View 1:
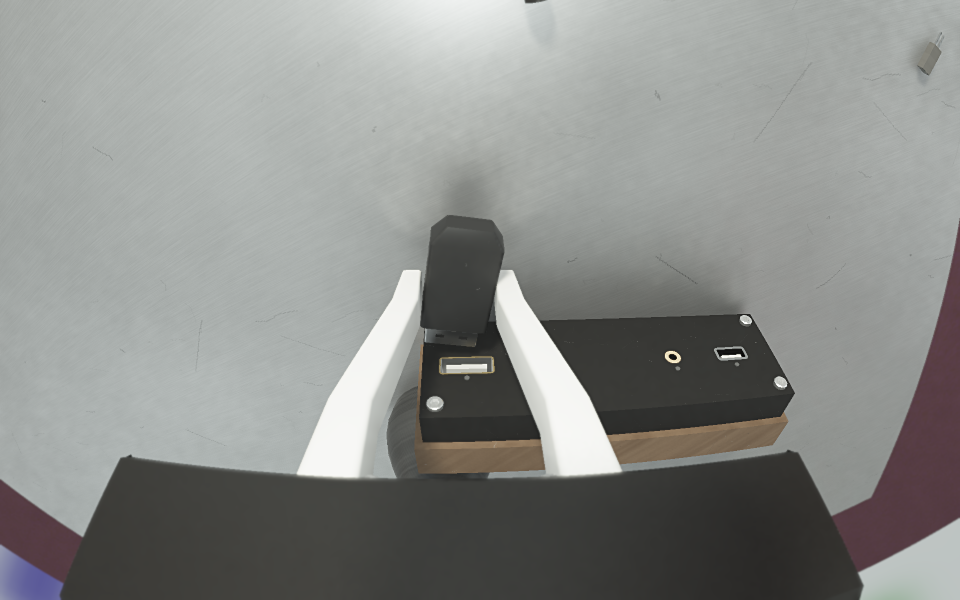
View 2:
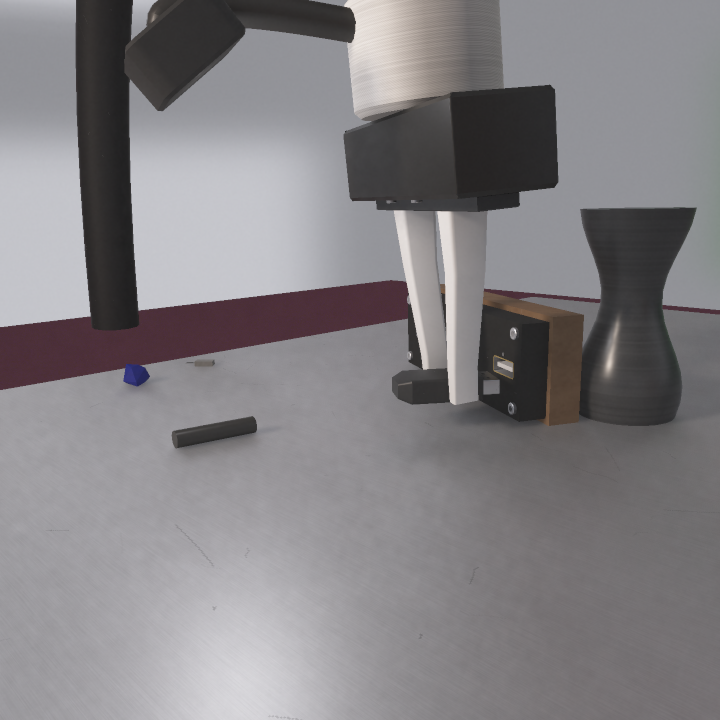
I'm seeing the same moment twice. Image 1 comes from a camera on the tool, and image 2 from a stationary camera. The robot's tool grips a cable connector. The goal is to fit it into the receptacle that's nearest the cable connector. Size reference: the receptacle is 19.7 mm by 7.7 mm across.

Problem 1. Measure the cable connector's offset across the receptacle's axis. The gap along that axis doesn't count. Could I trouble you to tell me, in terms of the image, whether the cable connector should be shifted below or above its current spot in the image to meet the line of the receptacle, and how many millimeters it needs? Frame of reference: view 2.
Above, 7.2 mm
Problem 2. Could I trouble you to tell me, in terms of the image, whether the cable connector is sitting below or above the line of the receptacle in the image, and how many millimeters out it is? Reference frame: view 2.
Below, 7.2 mm
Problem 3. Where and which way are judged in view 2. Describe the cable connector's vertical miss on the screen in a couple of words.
Too far down
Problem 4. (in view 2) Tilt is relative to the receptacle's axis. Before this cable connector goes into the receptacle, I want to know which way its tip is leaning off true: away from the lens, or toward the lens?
Toward the lens
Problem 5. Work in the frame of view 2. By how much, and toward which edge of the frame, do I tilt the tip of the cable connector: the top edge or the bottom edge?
2° toward the top edge
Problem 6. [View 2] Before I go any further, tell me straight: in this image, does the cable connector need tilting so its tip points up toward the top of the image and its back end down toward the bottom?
Yes
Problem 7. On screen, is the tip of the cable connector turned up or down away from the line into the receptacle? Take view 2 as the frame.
down
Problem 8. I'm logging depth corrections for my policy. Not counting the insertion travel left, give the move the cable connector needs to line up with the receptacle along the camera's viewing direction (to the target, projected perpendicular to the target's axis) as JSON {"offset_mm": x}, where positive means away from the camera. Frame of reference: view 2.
{"offset_mm": 4.3}
